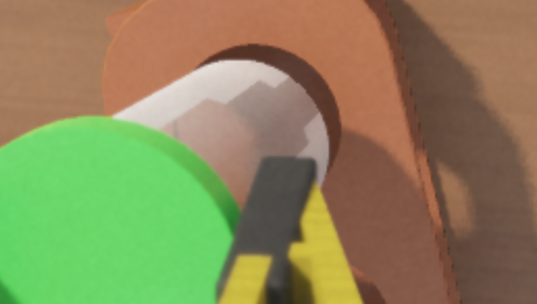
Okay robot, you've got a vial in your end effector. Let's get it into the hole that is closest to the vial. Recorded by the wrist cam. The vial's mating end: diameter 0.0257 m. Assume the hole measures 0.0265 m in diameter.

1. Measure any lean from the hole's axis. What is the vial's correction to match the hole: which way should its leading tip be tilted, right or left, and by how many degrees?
Left, 6 degrees

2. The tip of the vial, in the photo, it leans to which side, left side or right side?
right
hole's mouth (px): (257, 127)
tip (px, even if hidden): (243, 145)
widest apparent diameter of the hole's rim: 170 px
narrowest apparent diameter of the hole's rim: 162 px
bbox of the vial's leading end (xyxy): [167, 68, 320, 220]
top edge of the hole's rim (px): (253, 44)
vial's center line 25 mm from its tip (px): (197, 185)
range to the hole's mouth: 21.1 cm
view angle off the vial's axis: 18 degrees
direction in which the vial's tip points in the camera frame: [0.08, -0.26, 0.96]
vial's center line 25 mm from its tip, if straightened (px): (216, 184)
